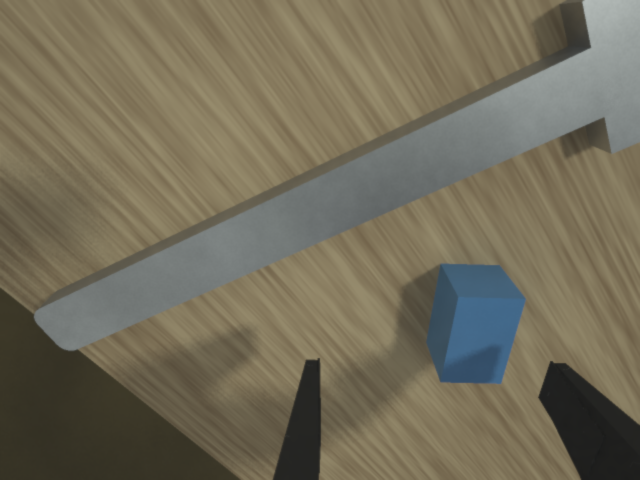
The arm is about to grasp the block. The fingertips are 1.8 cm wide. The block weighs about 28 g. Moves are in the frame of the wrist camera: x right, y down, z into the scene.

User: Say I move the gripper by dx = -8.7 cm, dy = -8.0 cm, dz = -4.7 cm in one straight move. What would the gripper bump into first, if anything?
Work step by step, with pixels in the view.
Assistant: Path of the gripper's tip: (432, 378) to (143, 128)
Height above the table: 4.7 cm to 5.4 cm
Nothing is in the way.
Answer: Nothing

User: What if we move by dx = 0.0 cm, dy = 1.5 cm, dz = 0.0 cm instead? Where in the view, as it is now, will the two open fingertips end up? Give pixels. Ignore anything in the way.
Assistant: (319, 416) and (543, 418)

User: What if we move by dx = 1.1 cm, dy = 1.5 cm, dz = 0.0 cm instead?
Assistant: (350, 418) and (574, 421)
